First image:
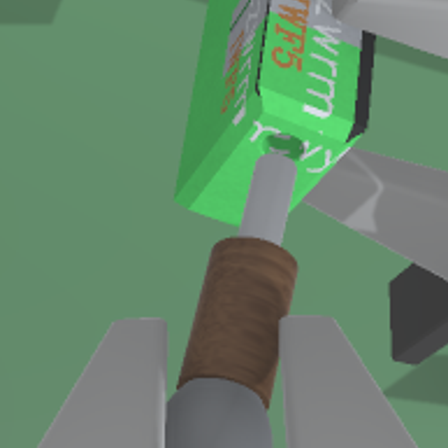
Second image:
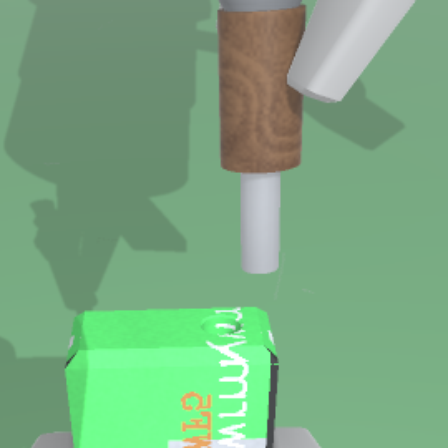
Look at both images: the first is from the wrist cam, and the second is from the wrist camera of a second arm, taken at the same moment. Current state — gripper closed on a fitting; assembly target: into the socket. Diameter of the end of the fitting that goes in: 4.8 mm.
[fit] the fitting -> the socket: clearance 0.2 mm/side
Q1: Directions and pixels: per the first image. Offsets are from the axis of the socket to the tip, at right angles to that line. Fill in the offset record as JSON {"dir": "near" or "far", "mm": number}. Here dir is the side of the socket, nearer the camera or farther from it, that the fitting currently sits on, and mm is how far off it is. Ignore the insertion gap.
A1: {"dir": "near", "mm": 5.4}
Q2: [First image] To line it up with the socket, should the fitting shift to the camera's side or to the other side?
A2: the other side
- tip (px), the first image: [276, 166]
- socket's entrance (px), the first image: [282, 148]
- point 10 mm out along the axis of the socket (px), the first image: [273, 219]
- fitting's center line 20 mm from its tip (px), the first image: [240, 321]
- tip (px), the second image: [259, 267]
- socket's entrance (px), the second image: [221, 324]
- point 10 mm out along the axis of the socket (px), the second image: [222, 250]
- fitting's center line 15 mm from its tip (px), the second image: [260, 142]
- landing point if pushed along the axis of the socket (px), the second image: [257, 315]
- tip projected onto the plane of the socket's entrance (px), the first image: [282, 118]
